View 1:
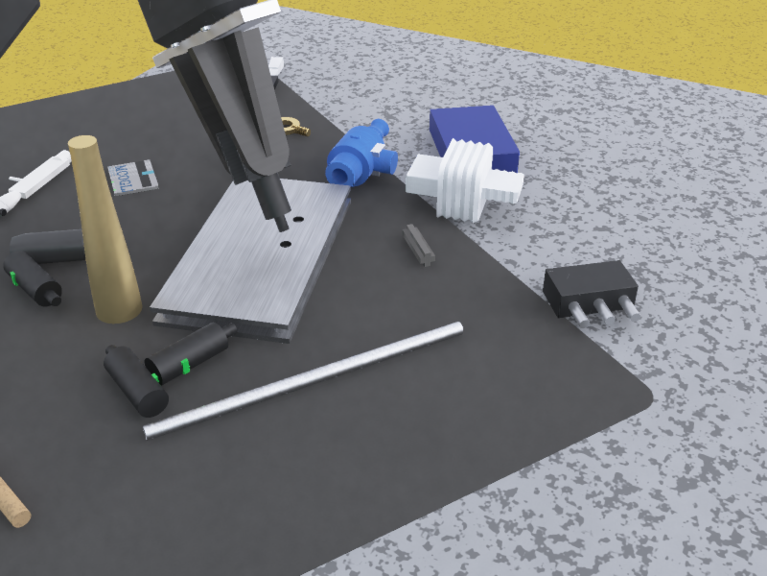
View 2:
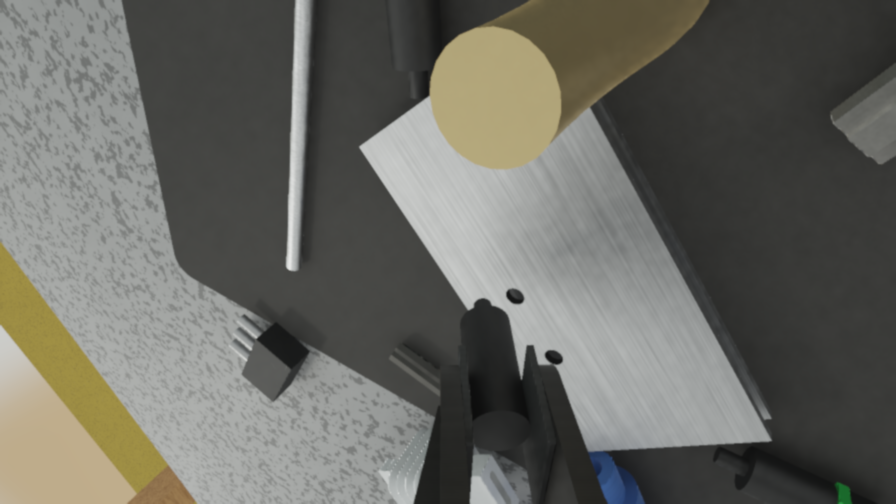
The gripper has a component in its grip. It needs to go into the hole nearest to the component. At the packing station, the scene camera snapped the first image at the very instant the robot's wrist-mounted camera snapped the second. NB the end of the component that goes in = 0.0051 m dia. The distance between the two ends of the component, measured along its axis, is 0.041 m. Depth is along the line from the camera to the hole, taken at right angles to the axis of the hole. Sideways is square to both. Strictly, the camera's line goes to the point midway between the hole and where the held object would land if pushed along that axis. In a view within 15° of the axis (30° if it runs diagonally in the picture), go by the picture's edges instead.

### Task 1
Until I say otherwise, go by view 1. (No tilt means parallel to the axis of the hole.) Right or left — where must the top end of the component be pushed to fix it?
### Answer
It must be pushed to the right.
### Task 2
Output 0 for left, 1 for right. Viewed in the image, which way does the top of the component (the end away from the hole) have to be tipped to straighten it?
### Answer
1
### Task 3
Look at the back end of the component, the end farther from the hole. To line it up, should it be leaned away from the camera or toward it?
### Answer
Toward it
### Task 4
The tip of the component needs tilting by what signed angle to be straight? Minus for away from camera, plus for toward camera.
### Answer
-24°
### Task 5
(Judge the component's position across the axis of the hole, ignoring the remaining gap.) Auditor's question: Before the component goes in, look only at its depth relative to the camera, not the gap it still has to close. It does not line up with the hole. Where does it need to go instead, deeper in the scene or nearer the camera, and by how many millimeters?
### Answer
Deeper in the scene, 6.4 mm
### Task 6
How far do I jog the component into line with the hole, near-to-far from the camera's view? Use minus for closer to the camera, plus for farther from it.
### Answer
+6.4 mm
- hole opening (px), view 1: (285, 244)
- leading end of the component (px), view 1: (284, 230)
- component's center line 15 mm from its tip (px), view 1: (273, 200)
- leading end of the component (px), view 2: (482, 304)
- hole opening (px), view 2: (515, 296)
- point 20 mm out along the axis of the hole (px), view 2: (487, 338)
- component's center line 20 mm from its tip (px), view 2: (489, 357)
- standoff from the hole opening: 12.1 mm
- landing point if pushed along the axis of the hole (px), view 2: (499, 281)
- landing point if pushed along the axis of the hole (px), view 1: (285, 251)
